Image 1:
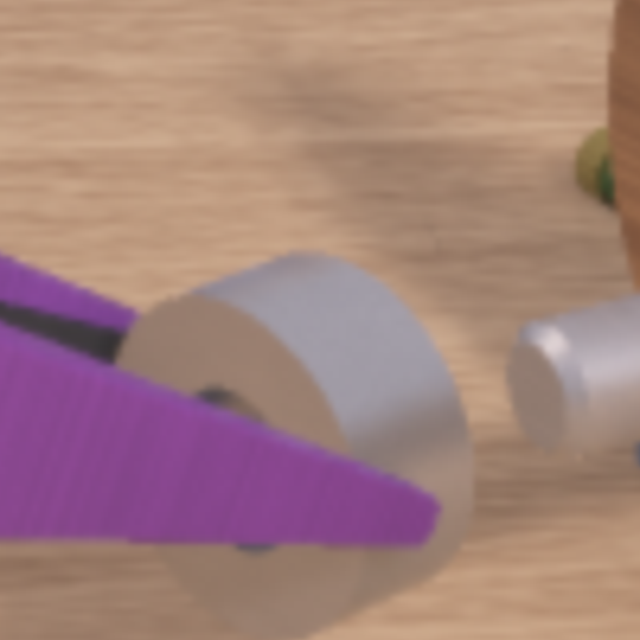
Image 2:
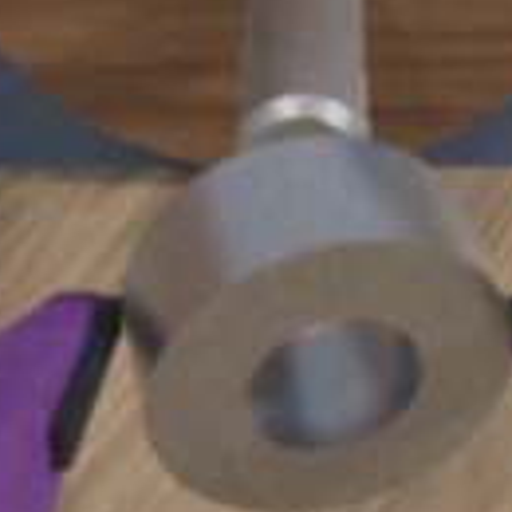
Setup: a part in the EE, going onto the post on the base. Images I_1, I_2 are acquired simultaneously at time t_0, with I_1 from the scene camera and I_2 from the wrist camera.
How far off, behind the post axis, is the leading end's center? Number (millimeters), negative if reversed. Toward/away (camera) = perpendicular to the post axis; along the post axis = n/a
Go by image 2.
-2.9
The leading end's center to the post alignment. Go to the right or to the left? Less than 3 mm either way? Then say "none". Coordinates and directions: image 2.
none
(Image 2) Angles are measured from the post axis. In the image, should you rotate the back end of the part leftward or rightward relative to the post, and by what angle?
Leftward, 13.7°
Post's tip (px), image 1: (536, 395)
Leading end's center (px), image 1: (348, 423)
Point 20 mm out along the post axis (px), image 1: (396, 434)
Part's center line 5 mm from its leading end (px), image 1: (317, 435)
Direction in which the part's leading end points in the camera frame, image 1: [0.62, -0.36, 0.70]
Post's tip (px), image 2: (302, 157)
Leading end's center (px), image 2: (297, 276)
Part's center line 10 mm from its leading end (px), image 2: (317, 335)
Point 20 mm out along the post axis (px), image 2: (301, 258)
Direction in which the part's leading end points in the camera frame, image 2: [-0.24, -0.61, 0.76]
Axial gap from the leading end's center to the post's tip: 26.3 mm
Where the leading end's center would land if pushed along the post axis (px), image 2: (298, 140)
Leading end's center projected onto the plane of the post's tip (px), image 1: (534, 372)
